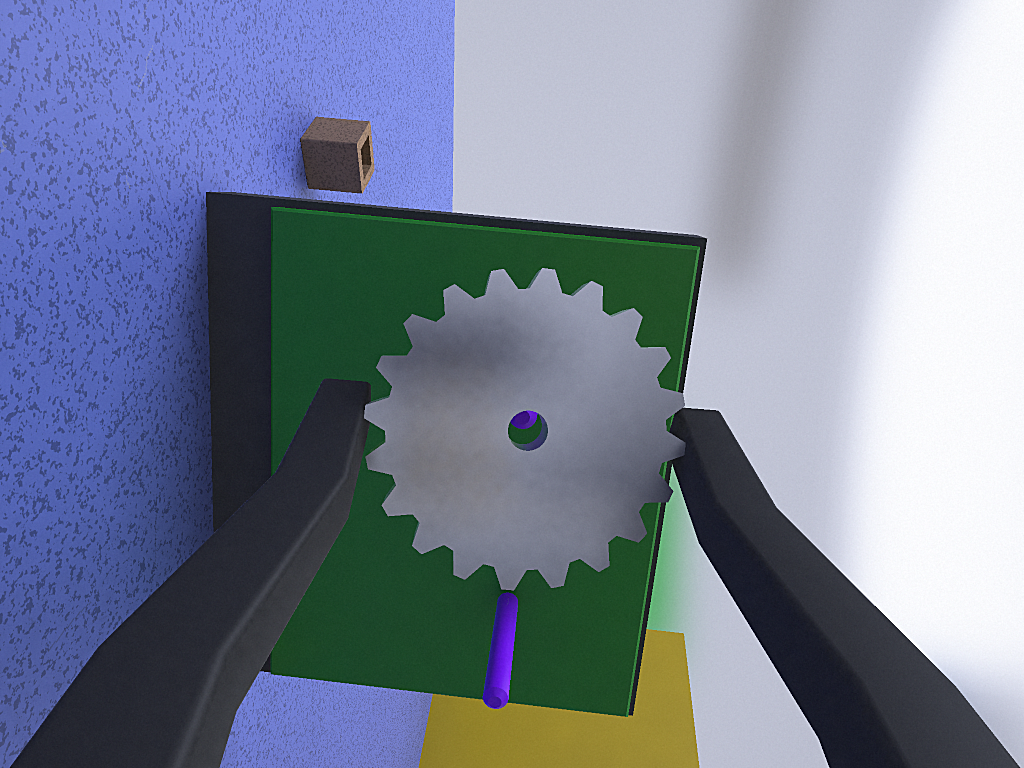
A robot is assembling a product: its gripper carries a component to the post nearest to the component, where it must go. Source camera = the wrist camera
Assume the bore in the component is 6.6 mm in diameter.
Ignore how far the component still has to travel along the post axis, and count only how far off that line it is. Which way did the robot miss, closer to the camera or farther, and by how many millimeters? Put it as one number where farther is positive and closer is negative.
-1.1 mm

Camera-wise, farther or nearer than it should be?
Nearer

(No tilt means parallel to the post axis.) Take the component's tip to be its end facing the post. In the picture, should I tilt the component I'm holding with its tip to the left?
No

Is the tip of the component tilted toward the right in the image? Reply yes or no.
no

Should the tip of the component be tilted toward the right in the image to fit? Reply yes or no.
yes

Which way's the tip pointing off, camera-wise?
Away from the camera.
